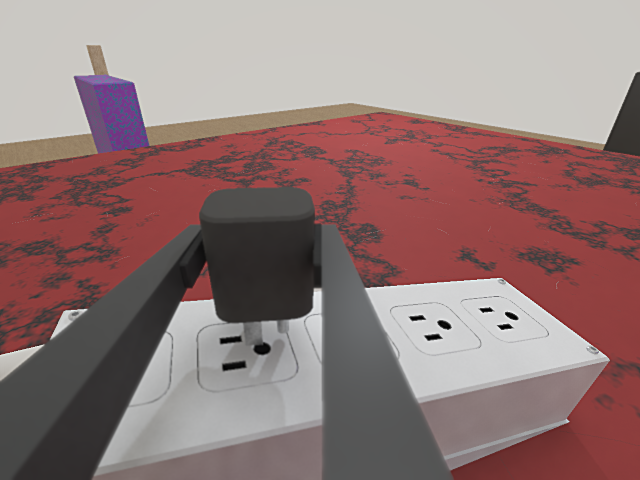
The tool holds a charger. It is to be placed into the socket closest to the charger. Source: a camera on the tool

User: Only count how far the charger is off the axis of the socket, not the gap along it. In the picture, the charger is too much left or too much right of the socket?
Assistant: Too much right
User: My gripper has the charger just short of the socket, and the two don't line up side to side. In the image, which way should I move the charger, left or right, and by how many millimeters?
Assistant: Left, 7.6 mm
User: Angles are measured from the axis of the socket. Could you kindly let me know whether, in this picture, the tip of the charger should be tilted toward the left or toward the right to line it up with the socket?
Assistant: The tip should be tilted toward the left.
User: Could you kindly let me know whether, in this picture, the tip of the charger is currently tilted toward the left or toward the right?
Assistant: The tip is tilted toward the right.
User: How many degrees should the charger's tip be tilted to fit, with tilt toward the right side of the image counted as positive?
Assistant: -8°
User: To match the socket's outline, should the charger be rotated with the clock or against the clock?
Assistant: against
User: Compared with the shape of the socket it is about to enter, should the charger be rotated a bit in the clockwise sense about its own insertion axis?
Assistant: No
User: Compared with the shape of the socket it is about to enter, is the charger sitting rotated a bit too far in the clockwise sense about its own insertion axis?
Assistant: Yes
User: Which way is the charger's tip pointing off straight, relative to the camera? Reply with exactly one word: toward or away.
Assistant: away
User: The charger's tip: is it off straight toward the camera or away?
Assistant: Away, by 2°.
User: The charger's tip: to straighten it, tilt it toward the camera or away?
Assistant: Toward, by 2°.
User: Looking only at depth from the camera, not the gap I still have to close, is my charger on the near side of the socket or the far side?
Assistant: It's on the far side.
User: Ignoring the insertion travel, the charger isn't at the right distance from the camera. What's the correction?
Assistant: Bring it closer to the camera.
